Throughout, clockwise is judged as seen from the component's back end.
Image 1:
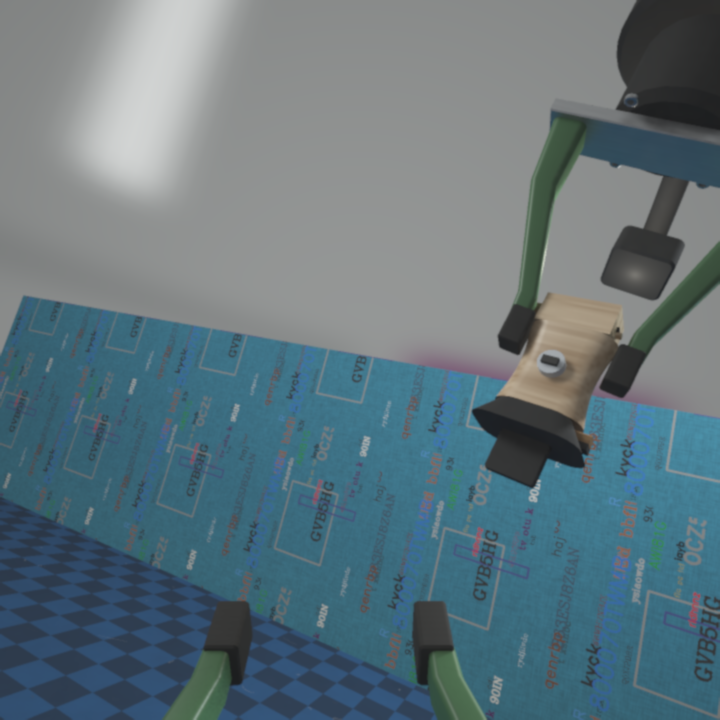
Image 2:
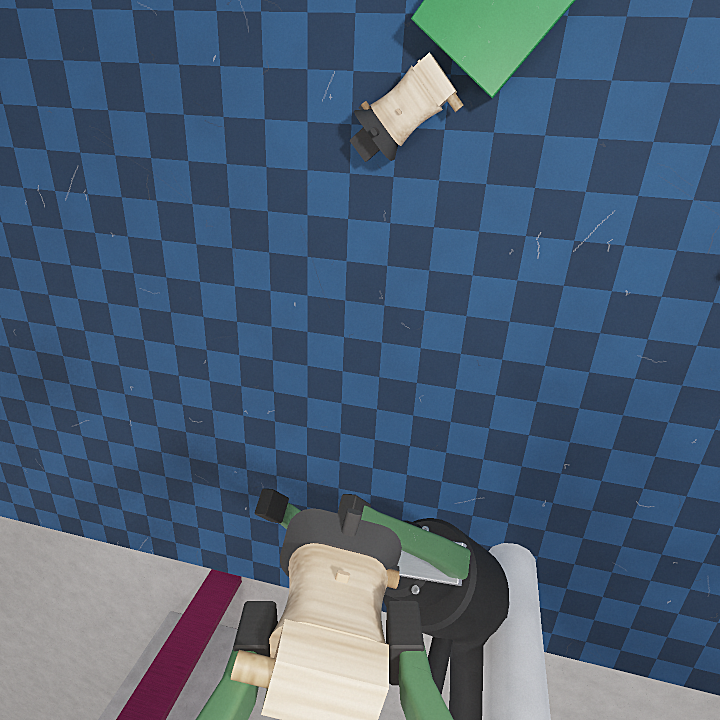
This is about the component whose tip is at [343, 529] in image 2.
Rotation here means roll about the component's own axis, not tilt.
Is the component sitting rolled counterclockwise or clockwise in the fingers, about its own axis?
Clockwise
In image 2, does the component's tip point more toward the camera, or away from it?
Away
